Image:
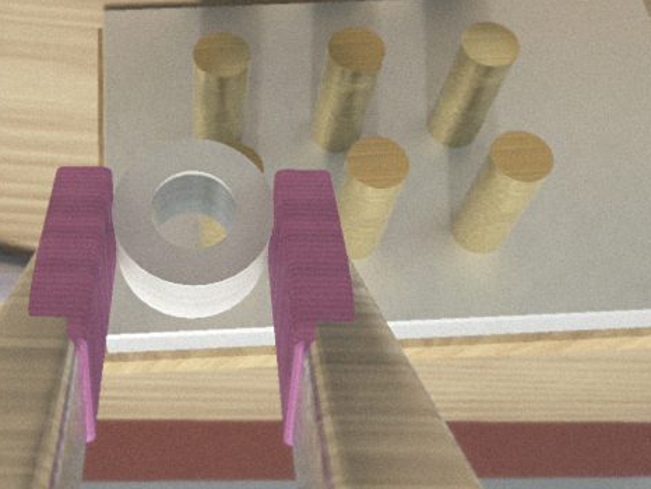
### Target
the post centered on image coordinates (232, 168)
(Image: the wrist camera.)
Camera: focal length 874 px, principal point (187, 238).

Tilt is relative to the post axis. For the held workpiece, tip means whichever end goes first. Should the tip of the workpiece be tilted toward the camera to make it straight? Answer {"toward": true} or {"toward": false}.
{"toward": true}

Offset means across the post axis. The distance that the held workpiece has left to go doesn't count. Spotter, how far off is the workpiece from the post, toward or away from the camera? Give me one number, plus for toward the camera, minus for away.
+24.5 mm

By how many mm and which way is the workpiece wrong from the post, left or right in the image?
6.6 mm left

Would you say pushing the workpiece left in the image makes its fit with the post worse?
Yes

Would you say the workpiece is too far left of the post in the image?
Yes
